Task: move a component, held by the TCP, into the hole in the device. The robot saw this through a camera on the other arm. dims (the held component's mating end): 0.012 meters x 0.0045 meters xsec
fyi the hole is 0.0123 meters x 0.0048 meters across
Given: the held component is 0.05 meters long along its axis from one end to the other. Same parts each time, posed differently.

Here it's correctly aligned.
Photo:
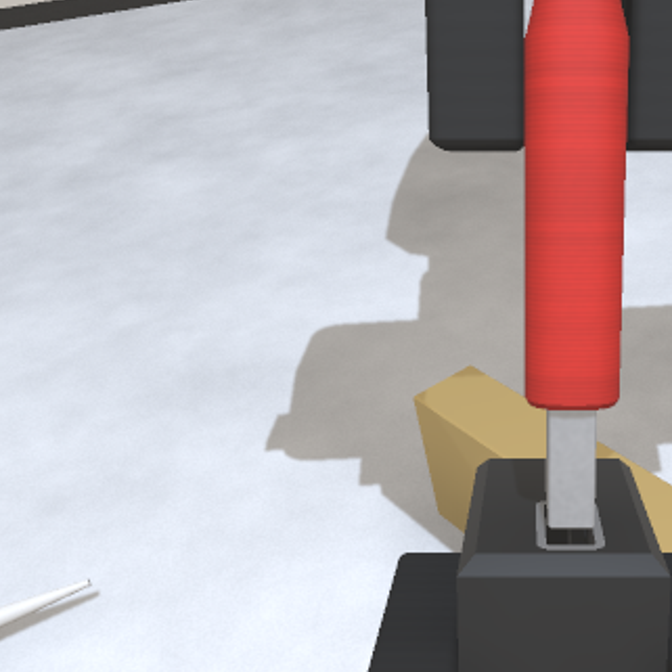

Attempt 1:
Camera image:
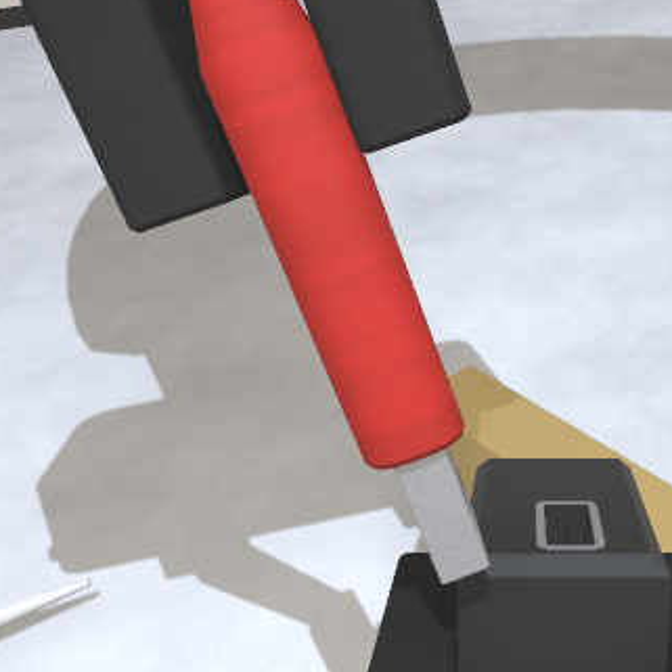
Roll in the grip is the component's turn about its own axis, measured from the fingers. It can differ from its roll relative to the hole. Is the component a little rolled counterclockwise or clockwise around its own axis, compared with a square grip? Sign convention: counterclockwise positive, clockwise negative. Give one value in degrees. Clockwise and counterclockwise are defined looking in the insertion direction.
9

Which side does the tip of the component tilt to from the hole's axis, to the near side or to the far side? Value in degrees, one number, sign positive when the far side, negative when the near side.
6

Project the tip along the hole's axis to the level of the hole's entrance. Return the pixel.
(460,559)

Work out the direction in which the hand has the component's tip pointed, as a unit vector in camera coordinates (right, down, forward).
[0.31, 0.88, 0.36]

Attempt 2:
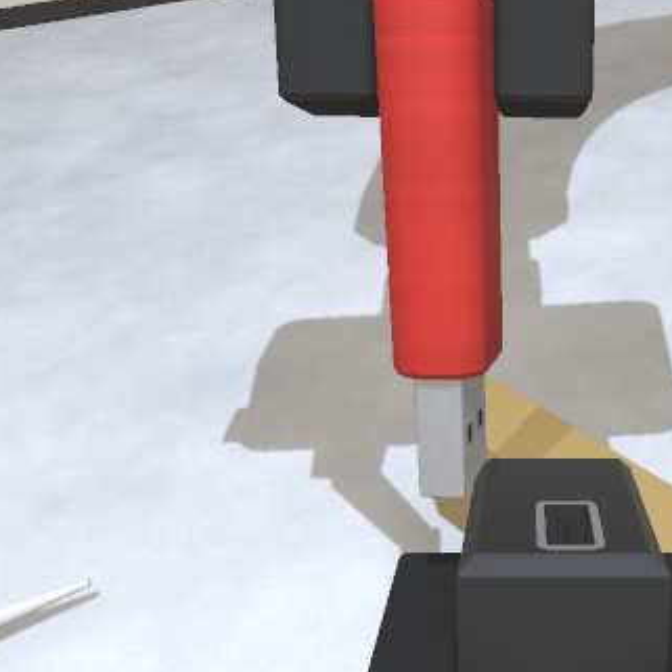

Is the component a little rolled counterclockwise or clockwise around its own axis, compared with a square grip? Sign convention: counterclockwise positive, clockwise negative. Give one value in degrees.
-8

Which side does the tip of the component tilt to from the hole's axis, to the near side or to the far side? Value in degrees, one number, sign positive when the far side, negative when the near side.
3

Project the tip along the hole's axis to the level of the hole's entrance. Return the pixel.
(456,522)

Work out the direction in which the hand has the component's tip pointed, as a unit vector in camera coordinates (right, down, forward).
[0.01, 0.95, 0.31]

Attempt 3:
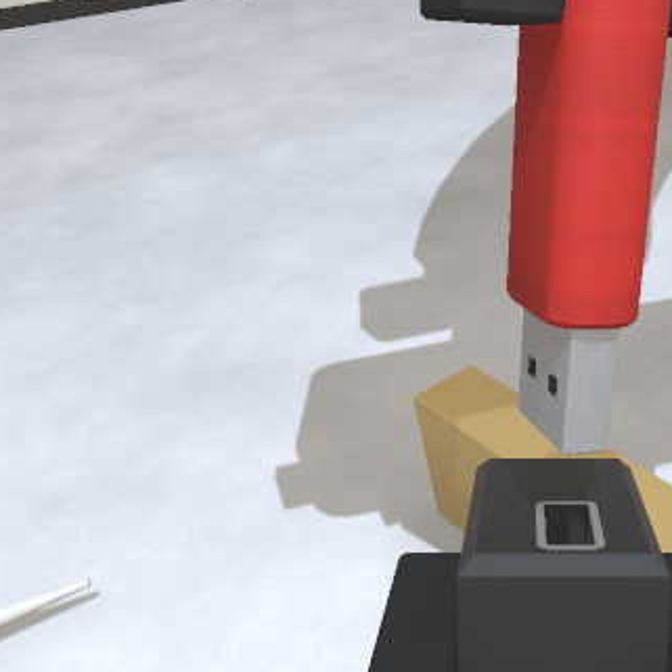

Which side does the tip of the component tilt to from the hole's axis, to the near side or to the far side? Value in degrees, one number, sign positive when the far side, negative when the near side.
7

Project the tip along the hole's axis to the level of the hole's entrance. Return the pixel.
(559,535)

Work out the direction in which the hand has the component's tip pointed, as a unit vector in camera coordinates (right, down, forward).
[-0.06, 0.92, 0.39]
